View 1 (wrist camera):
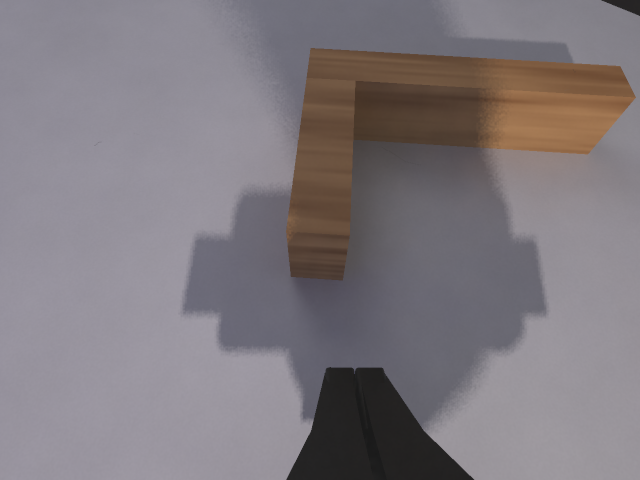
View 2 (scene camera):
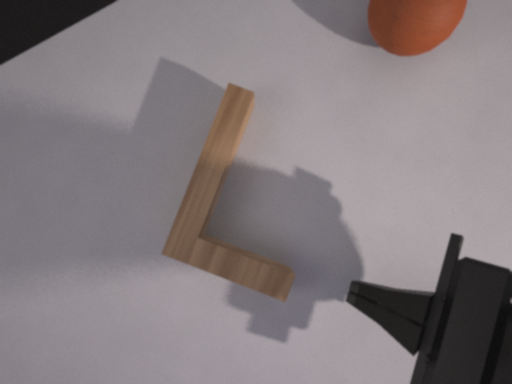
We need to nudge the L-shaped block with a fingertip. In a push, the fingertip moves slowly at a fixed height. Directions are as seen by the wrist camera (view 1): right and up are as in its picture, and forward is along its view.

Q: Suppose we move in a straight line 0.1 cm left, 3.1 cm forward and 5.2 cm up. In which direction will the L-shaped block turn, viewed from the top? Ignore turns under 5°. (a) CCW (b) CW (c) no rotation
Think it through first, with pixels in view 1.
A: The push goes from (353, 392) to (343, 196).
In view 1, it goes mostly up.
The center of mass is at (411, 127). Projected to the push's height, it's at (415, 115).
The push's line passes left of the center of mass.
Pushing up, left of the center of mass, turns it clockwise.
Answer: b

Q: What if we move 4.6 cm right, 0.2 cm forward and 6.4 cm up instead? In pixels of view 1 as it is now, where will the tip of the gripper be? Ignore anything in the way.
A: (536, 134)
